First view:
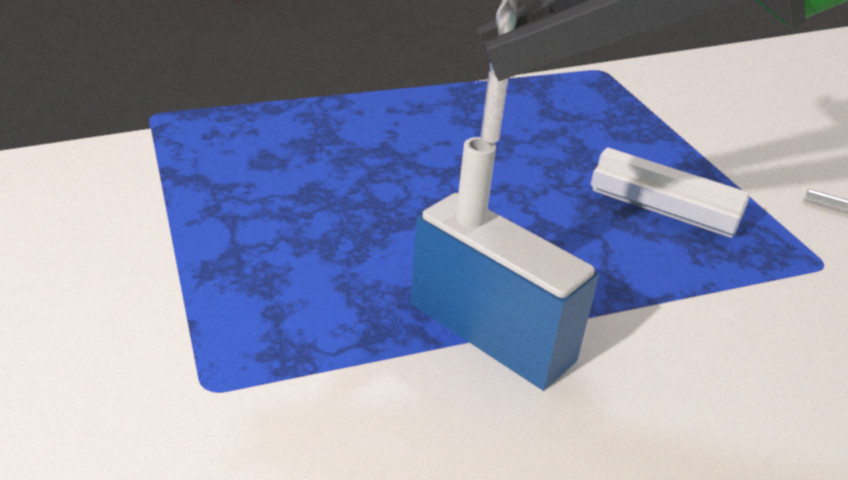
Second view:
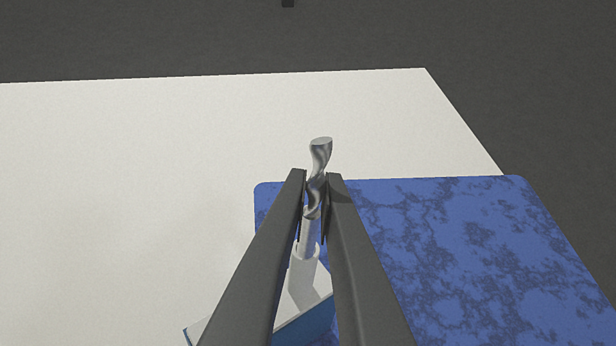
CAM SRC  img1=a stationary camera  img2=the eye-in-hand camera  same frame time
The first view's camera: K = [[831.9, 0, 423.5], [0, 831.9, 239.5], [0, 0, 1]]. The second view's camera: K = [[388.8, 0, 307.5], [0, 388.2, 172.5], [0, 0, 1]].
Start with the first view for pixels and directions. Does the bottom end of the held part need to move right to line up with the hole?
No

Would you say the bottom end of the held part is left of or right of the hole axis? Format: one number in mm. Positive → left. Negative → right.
-4.2

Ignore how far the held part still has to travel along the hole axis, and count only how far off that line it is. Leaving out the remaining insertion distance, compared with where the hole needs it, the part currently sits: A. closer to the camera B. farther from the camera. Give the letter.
B

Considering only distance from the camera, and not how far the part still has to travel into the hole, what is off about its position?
It is too far from the camera
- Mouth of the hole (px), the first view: [480, 144]
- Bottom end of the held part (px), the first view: [489, 139]
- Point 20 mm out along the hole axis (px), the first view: [484, 107]
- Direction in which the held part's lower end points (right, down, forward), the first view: [-0.07, 0.79, 0.60]
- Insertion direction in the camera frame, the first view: [-0.07, 0.80, 0.60]
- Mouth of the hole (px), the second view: [305, 248]
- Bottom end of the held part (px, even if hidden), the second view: [305, 252]
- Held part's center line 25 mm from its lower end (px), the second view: [309, 223]
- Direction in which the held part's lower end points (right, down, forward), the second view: [-0.08, 0.68, 0.72]
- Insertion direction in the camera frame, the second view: [-0.09, 0.68, 0.72]
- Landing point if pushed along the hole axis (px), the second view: [304, 255]
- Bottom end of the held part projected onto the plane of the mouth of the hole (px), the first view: [488, 144]
